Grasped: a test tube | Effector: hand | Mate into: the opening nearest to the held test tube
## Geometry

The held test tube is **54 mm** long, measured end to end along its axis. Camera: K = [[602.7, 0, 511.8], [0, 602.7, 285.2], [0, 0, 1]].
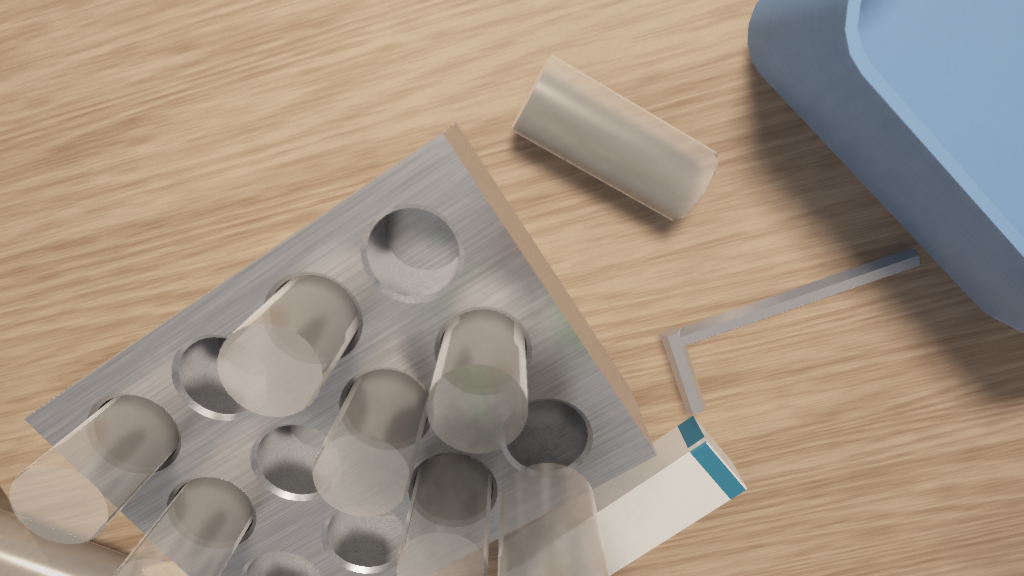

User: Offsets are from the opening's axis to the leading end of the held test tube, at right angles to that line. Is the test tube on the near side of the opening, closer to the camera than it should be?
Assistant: Yes

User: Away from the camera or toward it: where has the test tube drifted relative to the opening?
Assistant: Toward it

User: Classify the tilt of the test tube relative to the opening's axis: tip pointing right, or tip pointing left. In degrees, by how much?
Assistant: 0 degrees

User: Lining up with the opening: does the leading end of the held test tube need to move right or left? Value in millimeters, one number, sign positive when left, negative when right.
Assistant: -1.4

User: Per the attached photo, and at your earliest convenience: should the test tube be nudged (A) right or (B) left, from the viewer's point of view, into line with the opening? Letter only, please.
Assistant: A

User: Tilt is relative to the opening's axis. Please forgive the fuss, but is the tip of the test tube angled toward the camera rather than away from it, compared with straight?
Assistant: Yes

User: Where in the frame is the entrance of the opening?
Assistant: (546, 439)

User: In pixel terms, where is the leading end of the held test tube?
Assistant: (546, 499)

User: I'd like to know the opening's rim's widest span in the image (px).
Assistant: 83 px

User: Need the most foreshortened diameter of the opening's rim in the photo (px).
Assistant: 71 px

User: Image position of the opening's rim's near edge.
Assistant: (543, 402)

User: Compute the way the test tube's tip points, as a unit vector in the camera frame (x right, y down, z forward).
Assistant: [0.00, -0.36, 0.93]

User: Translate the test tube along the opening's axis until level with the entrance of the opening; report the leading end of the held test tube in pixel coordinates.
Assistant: (541, 435)
